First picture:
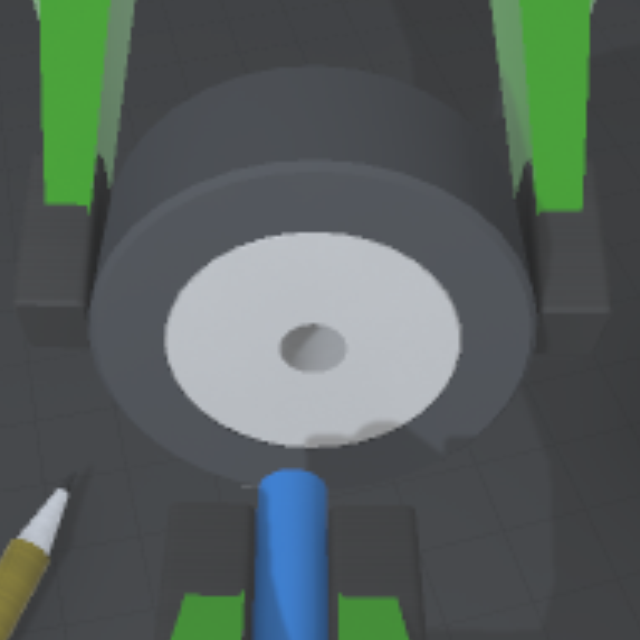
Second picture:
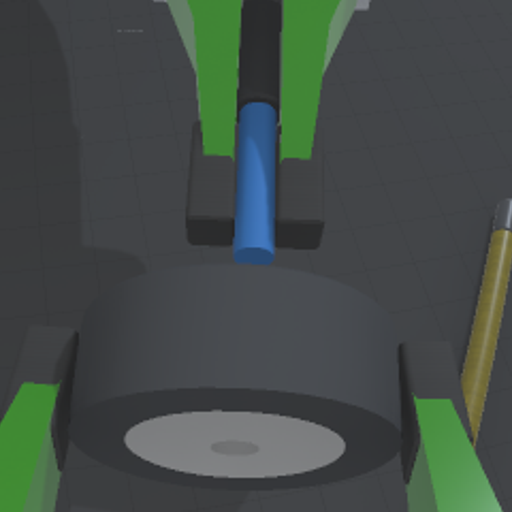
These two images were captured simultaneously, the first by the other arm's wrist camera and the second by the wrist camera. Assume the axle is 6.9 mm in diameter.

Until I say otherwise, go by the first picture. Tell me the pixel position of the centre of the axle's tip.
[292, 492]
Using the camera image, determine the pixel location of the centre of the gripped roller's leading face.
[313, 348]
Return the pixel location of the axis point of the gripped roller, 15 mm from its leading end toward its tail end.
[312, 259]
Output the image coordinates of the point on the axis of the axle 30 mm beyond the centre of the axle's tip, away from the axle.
[295, 294]
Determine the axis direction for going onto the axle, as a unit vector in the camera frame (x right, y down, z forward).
[-0.01, 0.56, -0.83]
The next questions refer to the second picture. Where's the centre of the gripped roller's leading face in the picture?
[238, 338]
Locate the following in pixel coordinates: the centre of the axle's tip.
[253, 257]
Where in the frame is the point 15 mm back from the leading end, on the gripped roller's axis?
[235, 429]
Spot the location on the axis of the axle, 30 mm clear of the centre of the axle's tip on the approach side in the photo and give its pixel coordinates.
[248, 425]
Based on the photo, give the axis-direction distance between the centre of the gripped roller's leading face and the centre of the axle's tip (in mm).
17 mm
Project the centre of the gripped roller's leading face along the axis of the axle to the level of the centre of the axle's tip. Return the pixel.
[242, 245]
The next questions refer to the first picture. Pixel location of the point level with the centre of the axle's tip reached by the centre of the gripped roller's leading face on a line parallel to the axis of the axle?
[313, 467]
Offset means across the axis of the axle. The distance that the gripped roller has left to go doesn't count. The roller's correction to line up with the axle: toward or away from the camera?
Away
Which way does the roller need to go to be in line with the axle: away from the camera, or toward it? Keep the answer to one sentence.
It needs to go away from the camera.
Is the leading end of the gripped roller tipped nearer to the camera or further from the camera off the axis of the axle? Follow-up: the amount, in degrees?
0 deg
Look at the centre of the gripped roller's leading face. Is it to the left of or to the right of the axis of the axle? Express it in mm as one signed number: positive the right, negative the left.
2
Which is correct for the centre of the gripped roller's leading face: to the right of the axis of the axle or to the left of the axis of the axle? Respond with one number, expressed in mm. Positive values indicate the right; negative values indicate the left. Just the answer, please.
2
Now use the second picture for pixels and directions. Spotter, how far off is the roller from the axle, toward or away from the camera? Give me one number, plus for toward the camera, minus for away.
+4 mm
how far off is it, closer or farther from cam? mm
closer, 4 mm
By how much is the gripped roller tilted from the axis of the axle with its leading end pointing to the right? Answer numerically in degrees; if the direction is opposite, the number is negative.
0
